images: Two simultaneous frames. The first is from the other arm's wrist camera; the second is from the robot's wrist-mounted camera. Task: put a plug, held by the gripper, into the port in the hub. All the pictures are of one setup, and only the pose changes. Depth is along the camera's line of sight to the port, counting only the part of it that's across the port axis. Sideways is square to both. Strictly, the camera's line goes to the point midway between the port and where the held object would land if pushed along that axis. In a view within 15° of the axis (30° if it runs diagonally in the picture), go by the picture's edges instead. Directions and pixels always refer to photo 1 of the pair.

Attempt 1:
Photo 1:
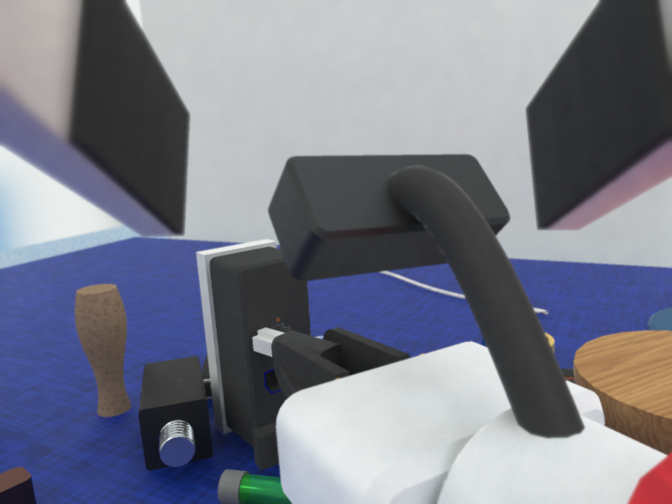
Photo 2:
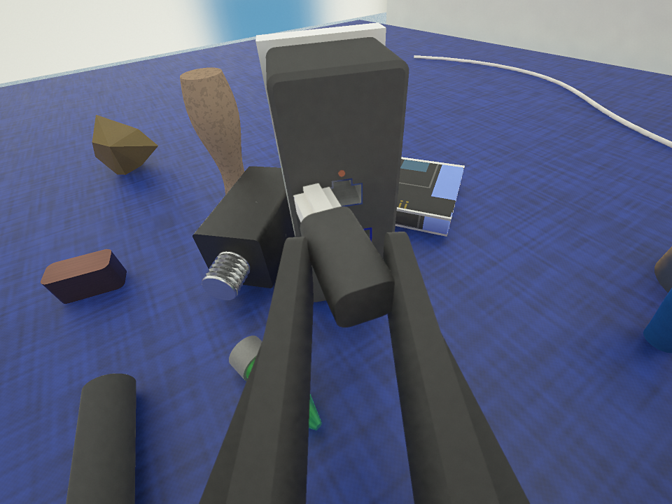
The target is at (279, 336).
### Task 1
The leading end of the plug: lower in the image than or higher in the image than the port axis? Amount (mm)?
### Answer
4.7 mm lower
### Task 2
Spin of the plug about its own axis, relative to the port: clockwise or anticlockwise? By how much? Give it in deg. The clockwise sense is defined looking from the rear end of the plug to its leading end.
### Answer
0°
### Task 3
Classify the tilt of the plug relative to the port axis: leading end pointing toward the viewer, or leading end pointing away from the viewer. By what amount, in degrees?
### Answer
7° toward
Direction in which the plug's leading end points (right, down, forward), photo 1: [-0.73, -0.10, 0.67]
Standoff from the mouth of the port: 1.5 mm

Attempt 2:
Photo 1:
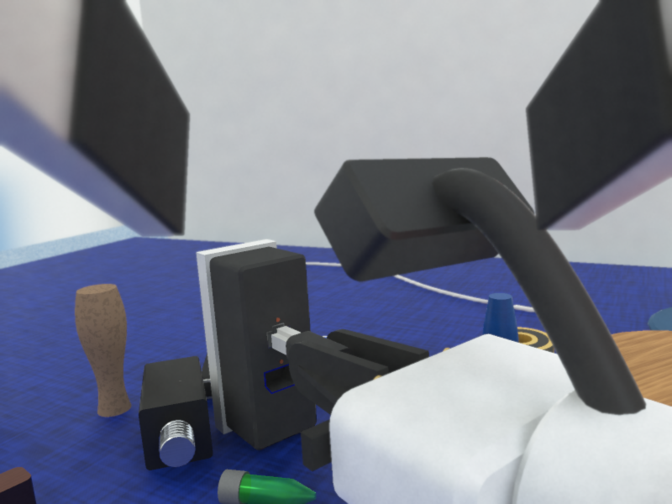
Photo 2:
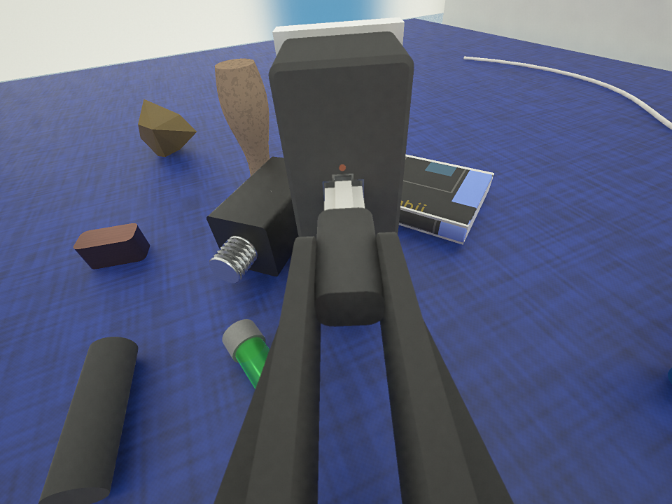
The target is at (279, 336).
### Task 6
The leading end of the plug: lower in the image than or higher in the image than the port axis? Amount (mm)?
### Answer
0.0 mm
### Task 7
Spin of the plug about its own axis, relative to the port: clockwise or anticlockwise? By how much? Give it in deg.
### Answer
0°
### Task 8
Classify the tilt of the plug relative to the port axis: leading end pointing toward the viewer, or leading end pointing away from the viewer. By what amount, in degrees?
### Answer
0°
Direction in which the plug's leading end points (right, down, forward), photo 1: [-0.61, -0.13, 0.78]
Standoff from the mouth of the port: 2.5 mm

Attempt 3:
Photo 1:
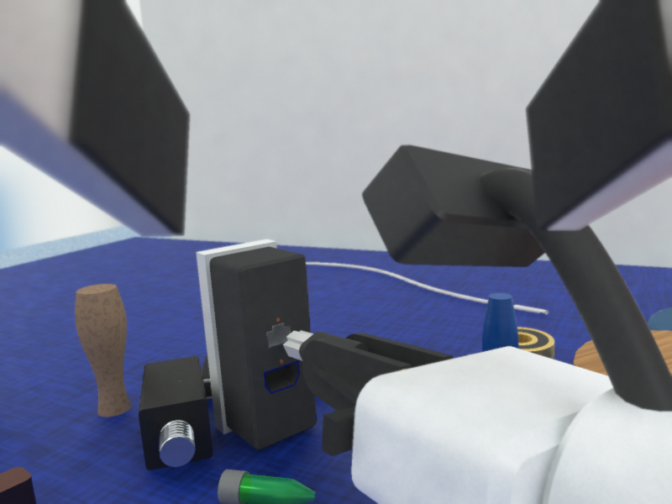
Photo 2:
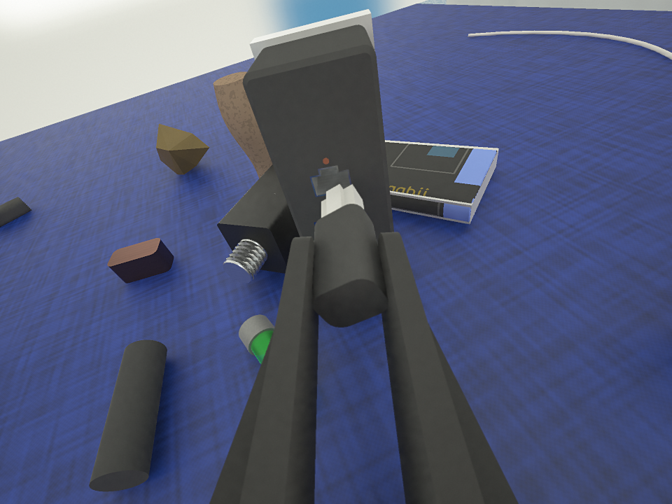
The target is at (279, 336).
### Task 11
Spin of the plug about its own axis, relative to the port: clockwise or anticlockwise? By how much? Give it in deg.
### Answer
20° anticlockwise
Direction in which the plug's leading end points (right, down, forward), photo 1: [-0.63, -0.06, 0.77]
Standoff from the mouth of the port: 8.4 mm

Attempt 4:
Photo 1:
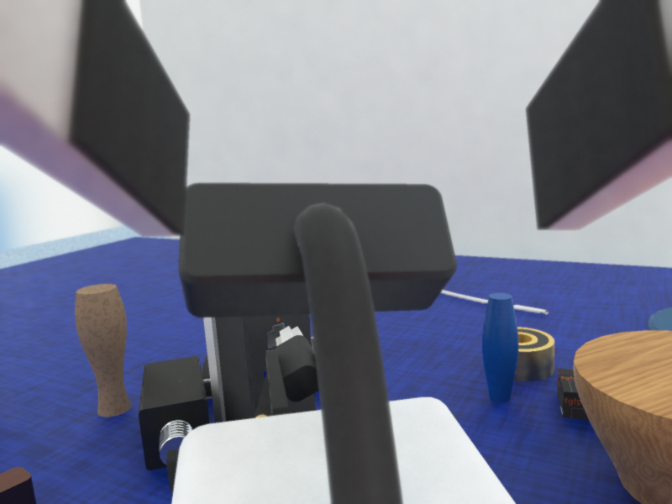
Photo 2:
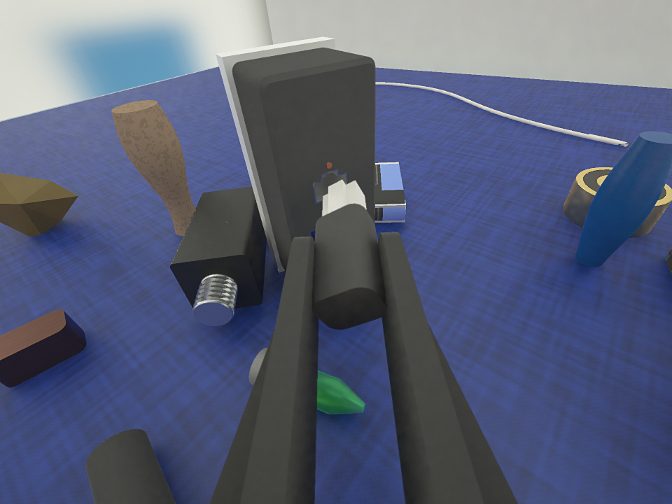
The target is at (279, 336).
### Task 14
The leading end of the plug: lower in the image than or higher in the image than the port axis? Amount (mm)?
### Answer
1.7 mm higher
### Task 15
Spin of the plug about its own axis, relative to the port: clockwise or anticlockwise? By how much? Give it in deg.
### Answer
26° anticlockwise
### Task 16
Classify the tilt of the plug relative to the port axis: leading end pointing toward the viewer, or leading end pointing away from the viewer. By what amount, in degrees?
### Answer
21° away
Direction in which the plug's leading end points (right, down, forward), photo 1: [-0.18, -0.26, 0.95]
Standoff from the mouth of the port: 11.3 mm

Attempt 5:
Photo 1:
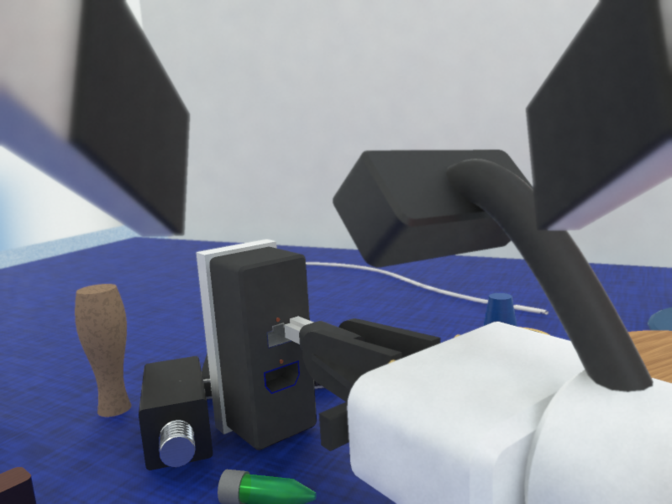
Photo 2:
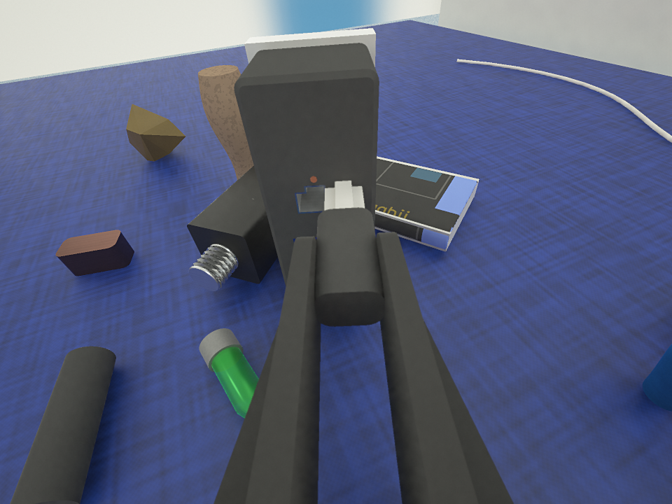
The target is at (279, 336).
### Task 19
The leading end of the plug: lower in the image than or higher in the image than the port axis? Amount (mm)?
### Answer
6.8 mm higher
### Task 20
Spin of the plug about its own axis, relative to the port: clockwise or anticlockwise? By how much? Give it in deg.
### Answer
0°
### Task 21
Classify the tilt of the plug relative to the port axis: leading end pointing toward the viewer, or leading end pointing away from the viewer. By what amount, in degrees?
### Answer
0°
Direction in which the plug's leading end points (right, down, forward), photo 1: [-0.61, -0.13, 0.78]
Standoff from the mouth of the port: 0.2 mm

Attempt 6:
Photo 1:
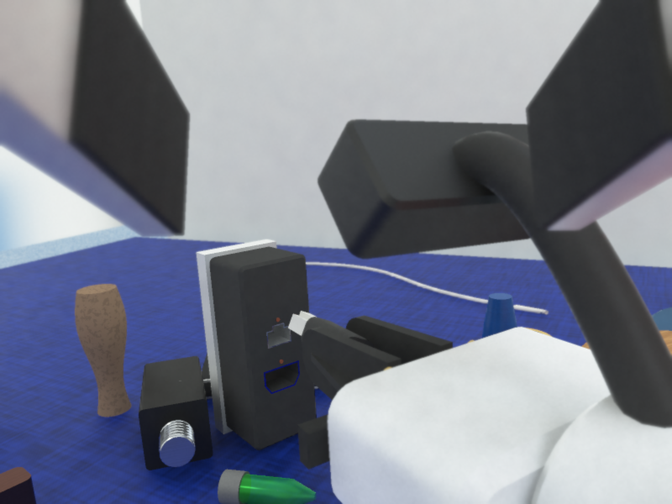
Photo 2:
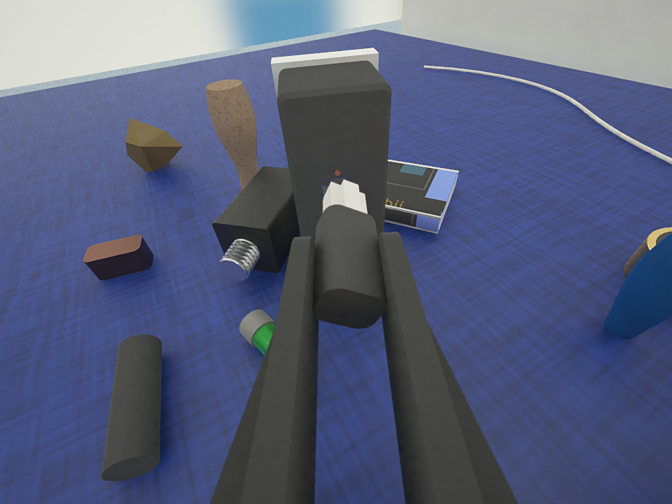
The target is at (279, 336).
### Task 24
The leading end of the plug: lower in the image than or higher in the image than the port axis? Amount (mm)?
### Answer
9.5 mm higher
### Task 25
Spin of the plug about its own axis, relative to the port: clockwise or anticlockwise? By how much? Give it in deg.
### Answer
26° clockwise
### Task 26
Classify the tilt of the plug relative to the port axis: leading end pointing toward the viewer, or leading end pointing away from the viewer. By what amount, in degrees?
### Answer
5° away
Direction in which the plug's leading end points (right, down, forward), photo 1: [-0.53, -0.16, 0.83]
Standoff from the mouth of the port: 20.3 mm
